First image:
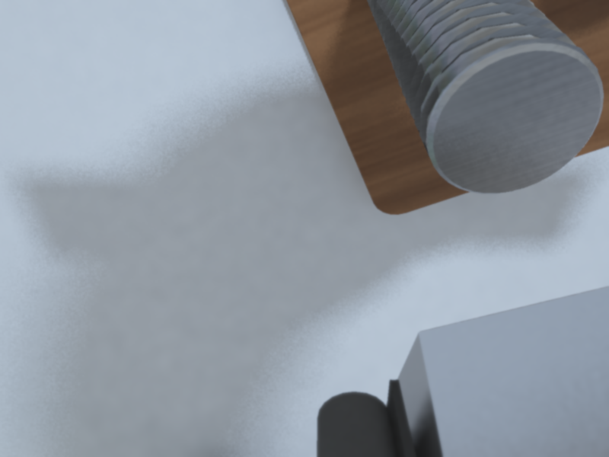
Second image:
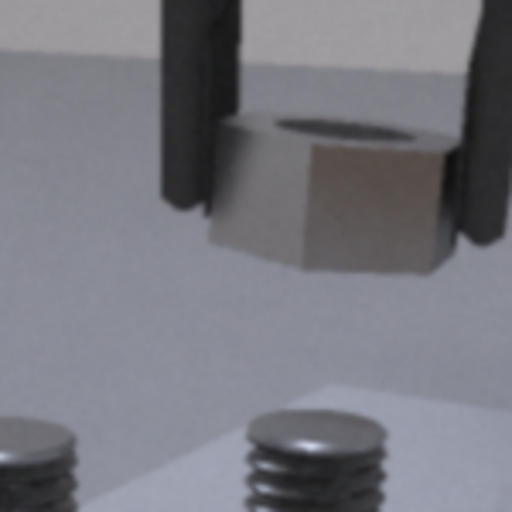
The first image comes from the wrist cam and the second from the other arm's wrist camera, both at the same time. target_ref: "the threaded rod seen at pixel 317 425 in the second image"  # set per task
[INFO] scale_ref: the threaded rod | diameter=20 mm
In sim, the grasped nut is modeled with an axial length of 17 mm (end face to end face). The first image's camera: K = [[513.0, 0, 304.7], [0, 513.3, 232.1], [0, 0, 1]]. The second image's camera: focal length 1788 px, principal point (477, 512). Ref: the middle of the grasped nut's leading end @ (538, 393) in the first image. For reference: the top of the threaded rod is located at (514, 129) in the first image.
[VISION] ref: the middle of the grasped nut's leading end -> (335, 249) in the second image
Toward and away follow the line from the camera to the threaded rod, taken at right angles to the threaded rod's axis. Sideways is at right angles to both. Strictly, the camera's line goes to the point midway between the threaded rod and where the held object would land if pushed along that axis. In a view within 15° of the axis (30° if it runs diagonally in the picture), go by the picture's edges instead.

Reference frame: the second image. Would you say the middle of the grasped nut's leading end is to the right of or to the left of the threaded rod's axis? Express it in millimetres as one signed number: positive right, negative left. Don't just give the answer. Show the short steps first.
Leading end at (335, 249), threaded rod at (317, 425)
Gap along the axis ≈ 20.9 mm
Pushed straight on, it lands at (328, 391)
Its miss has a component of 9.5 px right
Scale that way ≈ 7.07 px/mm
Offset = 9.5 / 7.07 = 1.3 mm
Final answer: 1.3

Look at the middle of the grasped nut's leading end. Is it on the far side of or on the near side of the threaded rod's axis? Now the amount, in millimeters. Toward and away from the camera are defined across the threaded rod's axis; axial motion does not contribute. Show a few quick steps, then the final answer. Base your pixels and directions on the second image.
The second image: leading end at (335, 249), threaded rod at (317, 425)
The first image: leading end at (538, 393), threaded rod at (514, 129)
Let g be the gap along the axis, d the offset away from the second image's camera, and s the offset to the right in the second image
s ≈ 1.3 mm
In the second image it looks 25.4 mm out along the axis: 0.97 g + 0.26 d = 25.4
In the first image it looks -12.0 mm across the axis (right is positive): -0.55 d - 0.84 s = -12.0
Solving: g = 20.9 mm, d = 19.8 mm
Final answer: Far side, 19.8 mm

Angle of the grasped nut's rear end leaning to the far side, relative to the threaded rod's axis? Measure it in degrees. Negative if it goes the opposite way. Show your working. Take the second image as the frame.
If it were straight, the grasped nut would be seen about 80° from end-on
It's seen about 79° from end-on
Its rear end leans 80 - 79 = 1° to the near side, so its leading end points to the far side
Final answer: -1
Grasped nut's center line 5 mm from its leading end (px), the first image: (555, 437)
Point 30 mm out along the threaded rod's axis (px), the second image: (327, 205)
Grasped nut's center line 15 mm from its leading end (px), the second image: (344, 144)
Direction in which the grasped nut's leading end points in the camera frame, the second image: [-0.11, 0.94, 0.31]
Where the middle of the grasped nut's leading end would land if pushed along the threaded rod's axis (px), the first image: (481, 255)
